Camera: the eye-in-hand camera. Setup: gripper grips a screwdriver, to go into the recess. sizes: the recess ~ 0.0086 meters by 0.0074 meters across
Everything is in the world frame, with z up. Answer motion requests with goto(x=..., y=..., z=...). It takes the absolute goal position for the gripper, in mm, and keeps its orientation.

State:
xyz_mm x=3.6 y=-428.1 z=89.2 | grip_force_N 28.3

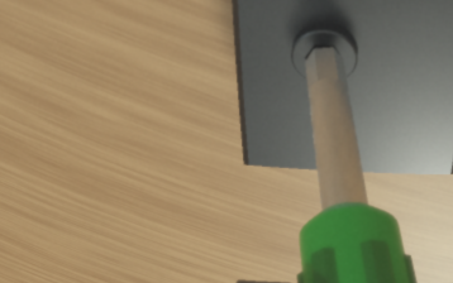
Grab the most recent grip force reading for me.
28.3 N
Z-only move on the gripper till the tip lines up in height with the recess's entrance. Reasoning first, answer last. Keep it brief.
Now at x=3.6 y=-428.1 z=89.2
Move by x=0.0 y=0.0 z=-2.6
x: 3.6 + 0.0 = 3.6
y: -428.1 + 0.0 = -428.1
z: 89.2 - 2.6 = 86.6
So: goto(x=3.6, y=-428.1, z=86.6)
